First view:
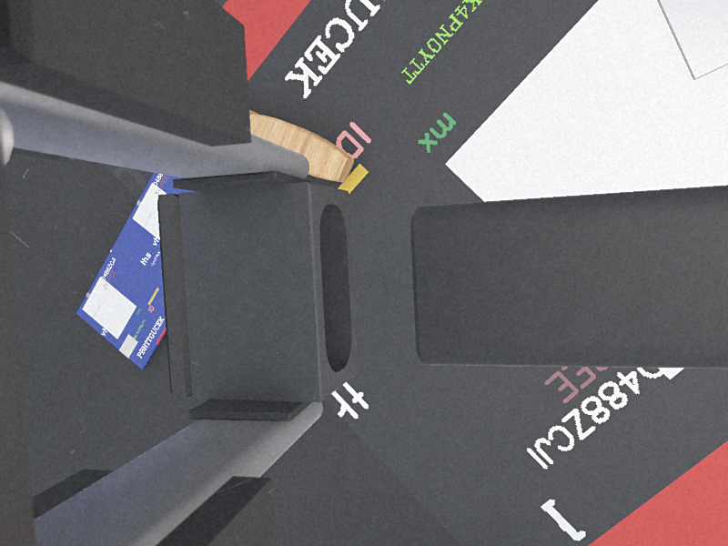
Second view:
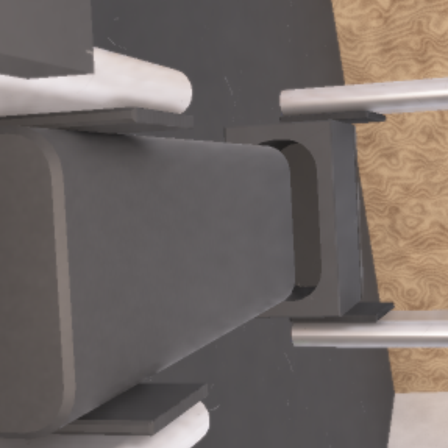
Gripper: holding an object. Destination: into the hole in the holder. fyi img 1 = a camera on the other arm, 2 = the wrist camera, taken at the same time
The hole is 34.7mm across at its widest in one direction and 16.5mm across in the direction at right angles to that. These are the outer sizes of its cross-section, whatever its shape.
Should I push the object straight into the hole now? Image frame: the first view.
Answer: Yes. It's lined up and straight, so slide it straight in.
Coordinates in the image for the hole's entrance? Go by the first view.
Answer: x=336, y=287
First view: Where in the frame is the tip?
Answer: x=419, y=285
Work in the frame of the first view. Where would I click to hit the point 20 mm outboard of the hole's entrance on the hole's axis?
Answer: x=432, y=285
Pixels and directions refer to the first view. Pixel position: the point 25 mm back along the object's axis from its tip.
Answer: x=550, y=281
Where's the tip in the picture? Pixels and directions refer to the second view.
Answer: x=260, y=225
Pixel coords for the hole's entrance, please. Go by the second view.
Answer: x=281, y=220
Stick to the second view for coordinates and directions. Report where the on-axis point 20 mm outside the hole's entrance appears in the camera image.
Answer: x=257, y=226
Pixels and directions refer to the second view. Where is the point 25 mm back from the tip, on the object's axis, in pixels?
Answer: x=224, y=233
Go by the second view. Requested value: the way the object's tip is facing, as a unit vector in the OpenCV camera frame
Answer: [0.25, -0.05, 0.97]
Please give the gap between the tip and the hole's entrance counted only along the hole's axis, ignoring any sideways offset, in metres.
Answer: 0.017 m
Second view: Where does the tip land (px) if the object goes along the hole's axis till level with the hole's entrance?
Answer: x=281, y=220
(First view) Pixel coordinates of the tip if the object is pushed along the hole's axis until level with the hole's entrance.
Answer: x=336, y=287
